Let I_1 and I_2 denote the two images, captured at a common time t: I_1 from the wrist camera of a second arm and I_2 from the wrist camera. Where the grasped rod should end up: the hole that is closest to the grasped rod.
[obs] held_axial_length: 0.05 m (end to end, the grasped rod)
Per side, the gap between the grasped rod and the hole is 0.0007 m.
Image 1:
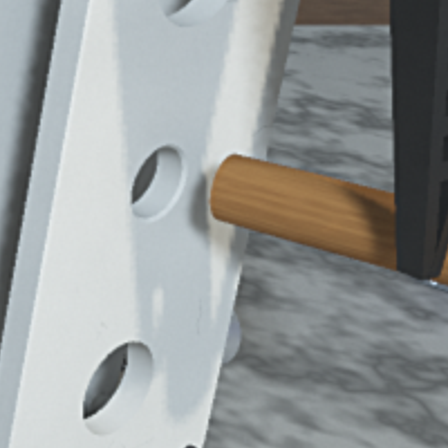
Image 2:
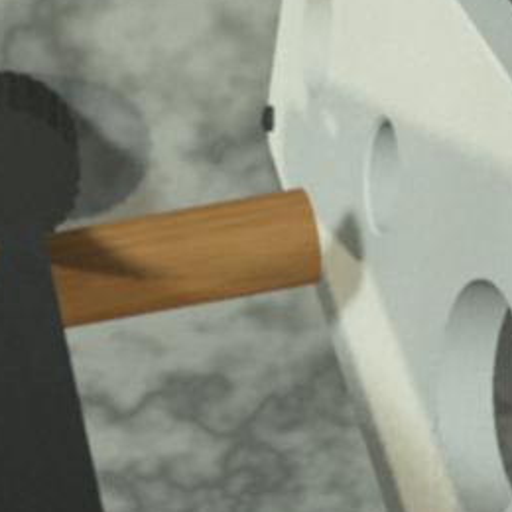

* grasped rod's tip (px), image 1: (227, 187)
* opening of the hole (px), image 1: (159, 183)
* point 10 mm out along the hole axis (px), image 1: (205, 203)
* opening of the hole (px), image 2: (380, 176)
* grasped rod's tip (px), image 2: (308, 235)
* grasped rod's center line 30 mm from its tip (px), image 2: (84, 276)
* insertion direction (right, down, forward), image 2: [1.00, 0.00, 0.00]
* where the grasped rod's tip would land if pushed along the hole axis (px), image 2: (371, 235)
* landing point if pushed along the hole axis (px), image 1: (188, 171)
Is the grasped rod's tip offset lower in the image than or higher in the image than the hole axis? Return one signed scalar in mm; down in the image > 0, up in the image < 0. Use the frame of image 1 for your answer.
-4.4
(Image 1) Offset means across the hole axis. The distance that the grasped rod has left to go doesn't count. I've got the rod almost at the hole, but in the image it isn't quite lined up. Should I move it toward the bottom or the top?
bottom
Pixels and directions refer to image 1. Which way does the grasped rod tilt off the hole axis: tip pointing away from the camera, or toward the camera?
toward
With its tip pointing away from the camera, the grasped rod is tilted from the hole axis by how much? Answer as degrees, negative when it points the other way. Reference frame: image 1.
-6.8
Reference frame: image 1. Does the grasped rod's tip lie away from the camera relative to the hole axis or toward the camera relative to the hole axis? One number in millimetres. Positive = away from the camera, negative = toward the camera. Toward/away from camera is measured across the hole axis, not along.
7.1
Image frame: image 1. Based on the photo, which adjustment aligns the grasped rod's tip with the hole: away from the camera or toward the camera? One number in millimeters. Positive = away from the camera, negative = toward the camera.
-7.1
